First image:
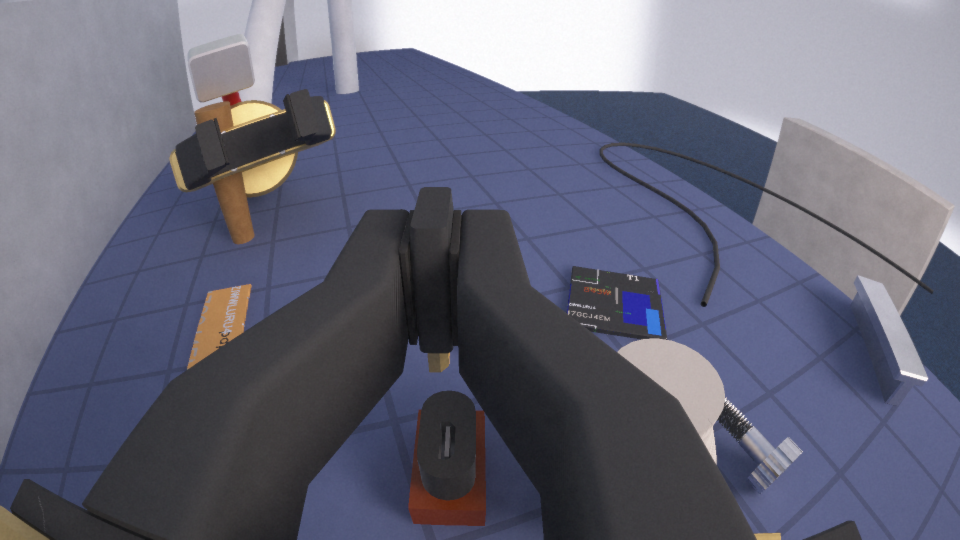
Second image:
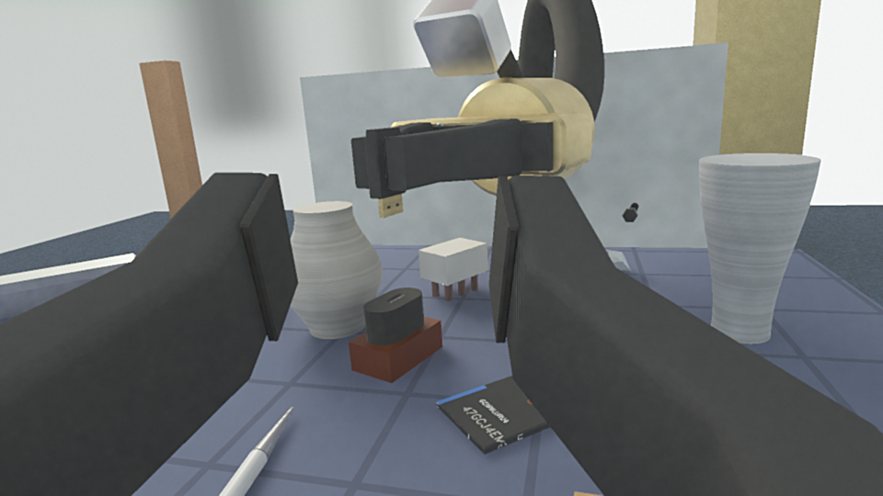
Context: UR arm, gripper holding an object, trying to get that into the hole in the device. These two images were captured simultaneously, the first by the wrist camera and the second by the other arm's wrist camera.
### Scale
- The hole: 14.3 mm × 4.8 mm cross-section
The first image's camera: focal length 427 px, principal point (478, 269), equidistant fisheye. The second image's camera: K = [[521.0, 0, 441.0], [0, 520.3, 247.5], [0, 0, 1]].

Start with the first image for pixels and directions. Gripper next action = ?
It's lined up and straight, so guide it straight in.
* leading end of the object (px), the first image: (440, 351)
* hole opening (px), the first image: (447, 439)
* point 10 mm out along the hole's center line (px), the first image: (445, 422)
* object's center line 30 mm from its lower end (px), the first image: (434, 246)
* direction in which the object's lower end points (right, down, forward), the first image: [-0.01, 0.81, 0.58]
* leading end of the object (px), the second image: (390, 214)
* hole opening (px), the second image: (397, 297)
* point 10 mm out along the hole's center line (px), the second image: (395, 277)
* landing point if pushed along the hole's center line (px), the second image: (397, 296)
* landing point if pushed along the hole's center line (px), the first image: (447, 440)
